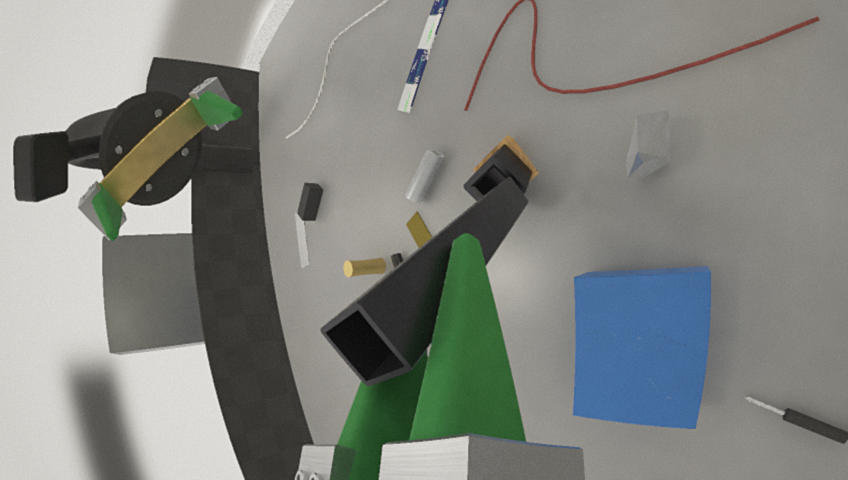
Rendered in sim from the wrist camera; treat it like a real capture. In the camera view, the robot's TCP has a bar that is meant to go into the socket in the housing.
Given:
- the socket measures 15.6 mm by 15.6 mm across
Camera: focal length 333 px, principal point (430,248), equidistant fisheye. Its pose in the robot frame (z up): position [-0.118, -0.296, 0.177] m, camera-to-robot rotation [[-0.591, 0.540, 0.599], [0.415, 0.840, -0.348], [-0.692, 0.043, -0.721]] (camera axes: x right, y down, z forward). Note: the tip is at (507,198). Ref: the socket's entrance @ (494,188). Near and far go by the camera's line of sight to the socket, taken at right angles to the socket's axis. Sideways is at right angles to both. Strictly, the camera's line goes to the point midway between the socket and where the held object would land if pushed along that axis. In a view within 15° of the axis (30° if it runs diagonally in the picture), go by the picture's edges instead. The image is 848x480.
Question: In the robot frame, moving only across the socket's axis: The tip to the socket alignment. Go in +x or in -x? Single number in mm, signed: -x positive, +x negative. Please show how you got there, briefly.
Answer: Move right ≈ -7.9 mm, along [-0.29, 0.82, -0.50]
Move away from the camera ≈ 4.7 mm, along [0.96, 0.25, -0.15]
x: -7.9 × -0.29 + 4.7 × 0.96 = 6.8 mm
=> -6.8
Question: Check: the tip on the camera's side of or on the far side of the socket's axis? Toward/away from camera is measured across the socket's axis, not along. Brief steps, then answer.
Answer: Tip at (507,198), socket at (494,188)
Gap along the axis ≈ 13.8 mm
Pushed straight in, it lands at (511,188)
Its miss has a component of 8.6 px towards the camera
Scale that way ≈ 1.83 px/mm
Offset = 8.6 / 1.83 = 4.7 mm
=> camera's side
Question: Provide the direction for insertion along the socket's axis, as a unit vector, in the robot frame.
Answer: [0.00, -0.52, -0.85]
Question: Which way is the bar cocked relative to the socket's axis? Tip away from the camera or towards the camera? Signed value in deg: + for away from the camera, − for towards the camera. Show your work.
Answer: Tip at (507,198)
50 mm back along its center line: (473,234)
If it were straight, that would be at (481,250)
The difference has a component of 9.3 px towards the camera
At about 2.57 px/mm, that's 9.3 / 2.57 = 3.6 mm
Its rear end leans asin(3.6 / 50) = 4° that way, so its tip points away from the camera
=> 4
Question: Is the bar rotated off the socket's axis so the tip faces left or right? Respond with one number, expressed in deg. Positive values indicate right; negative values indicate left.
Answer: 6
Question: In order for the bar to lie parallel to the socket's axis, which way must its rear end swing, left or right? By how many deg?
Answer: 6° right
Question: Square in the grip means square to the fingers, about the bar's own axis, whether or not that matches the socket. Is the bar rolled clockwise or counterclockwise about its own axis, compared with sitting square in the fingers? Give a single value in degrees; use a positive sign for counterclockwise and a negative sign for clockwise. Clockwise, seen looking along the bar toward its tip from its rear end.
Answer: 0
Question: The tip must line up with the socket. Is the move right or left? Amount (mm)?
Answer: 7.9 mm left
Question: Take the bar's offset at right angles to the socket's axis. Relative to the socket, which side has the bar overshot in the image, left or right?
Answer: Right
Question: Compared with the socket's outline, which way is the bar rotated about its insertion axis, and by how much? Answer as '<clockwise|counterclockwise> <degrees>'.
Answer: clockwise 5
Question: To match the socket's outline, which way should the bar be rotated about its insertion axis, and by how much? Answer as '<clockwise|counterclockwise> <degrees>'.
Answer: counterclockwise 5
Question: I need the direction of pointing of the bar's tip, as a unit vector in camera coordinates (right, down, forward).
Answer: [0.43, -0.37, 0.82]
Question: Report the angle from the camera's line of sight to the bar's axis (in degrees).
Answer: 19
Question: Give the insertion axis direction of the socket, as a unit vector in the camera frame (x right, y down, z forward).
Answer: [0.37, -0.48, 0.80]
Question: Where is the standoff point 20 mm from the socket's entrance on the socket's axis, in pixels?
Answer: (485,202)
